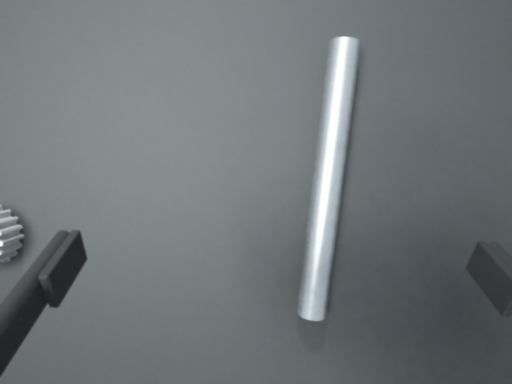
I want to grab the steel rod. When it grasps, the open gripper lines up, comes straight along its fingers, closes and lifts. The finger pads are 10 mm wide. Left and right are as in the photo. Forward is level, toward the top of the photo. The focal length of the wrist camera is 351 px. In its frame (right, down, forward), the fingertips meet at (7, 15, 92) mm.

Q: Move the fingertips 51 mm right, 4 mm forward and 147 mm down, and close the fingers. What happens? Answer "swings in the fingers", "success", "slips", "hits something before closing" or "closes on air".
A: success

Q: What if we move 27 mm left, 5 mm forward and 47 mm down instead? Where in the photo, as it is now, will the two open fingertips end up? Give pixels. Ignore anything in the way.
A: (68, 203) and (328, 211)
